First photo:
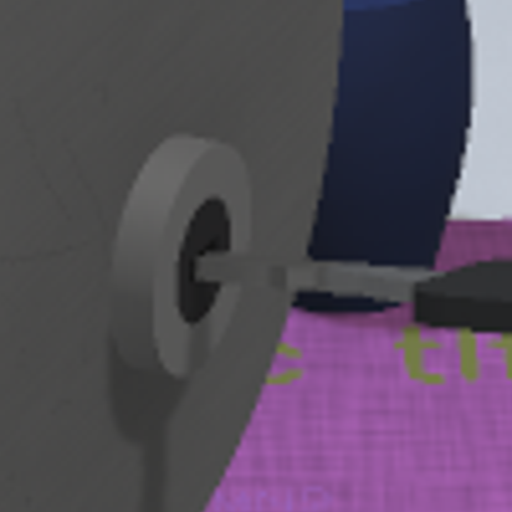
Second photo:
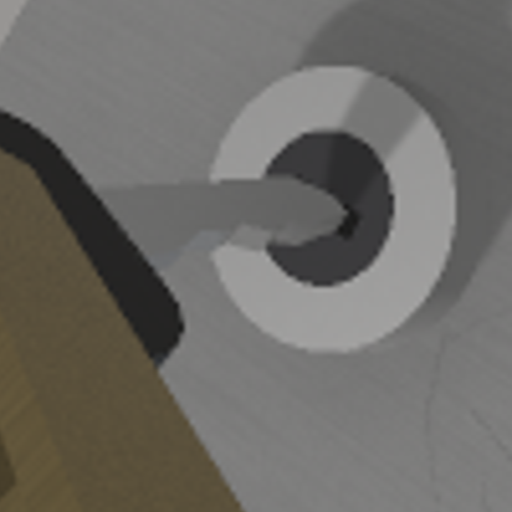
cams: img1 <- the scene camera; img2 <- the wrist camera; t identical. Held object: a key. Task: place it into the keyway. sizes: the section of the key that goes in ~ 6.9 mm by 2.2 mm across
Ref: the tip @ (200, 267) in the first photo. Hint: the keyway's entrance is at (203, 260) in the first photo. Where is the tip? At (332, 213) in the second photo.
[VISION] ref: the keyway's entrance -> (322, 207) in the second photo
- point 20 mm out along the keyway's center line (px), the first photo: (387, 298)
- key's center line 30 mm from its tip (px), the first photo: (476, 291)
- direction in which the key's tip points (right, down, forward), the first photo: [-0.90, 0.00, 0.43]
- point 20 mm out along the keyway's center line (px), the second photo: (166, 190)
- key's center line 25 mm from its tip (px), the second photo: (118, 231)
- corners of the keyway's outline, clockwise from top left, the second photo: (296, 174), (362, 214), (350, 241), (284, 200)
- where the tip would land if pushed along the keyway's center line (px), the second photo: (335, 213)
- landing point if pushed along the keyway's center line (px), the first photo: (197, 266)
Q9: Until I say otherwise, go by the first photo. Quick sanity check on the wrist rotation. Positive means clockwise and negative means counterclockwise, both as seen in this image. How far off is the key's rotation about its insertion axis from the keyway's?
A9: 17°
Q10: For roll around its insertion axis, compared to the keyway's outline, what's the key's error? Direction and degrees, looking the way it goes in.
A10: Clockwise 17°
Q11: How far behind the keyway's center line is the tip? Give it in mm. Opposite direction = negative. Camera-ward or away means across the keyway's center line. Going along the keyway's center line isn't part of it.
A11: -1
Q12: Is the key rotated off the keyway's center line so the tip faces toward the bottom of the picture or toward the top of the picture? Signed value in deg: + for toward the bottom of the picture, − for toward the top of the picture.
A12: 6
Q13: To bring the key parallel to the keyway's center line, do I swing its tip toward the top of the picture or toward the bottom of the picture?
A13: up
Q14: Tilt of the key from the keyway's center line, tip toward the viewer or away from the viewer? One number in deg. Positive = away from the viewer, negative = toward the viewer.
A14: 4
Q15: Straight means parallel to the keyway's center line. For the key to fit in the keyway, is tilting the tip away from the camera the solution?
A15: No
